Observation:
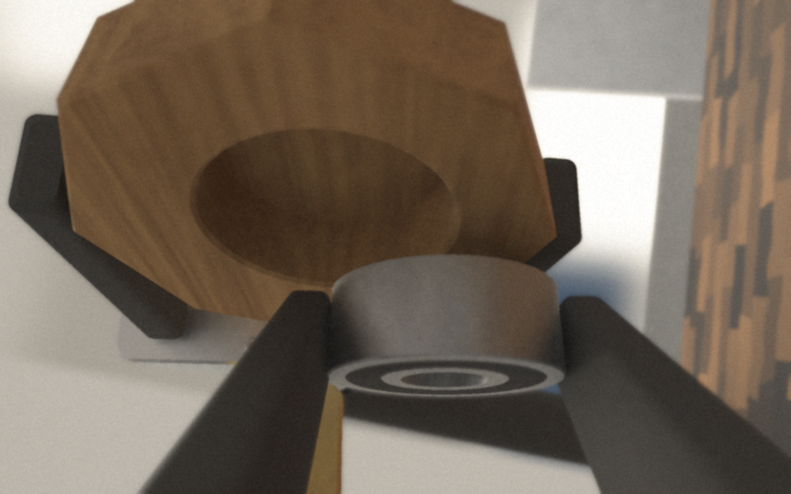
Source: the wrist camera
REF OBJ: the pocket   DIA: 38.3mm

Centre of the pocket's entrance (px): (327, 224)
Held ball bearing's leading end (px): (442, 296)
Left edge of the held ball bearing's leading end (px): (332, 294)
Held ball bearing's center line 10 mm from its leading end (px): (444, 354)
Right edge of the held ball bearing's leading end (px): (552, 298)
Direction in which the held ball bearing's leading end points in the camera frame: [0.01, -0.92, 0.39]
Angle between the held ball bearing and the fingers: 48°
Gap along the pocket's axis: 3 mm
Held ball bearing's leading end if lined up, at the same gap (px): (325, 242)
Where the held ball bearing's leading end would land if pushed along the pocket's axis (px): (442, 279)
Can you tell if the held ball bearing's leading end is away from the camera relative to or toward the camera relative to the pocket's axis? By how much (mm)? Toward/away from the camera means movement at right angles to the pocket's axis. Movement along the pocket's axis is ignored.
Away, 16 mm
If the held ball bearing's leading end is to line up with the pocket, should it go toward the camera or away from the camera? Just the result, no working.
Toward
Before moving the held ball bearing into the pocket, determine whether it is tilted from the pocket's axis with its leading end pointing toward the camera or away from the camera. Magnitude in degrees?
Toward, 10°
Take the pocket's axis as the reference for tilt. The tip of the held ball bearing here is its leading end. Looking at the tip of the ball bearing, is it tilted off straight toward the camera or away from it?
Toward
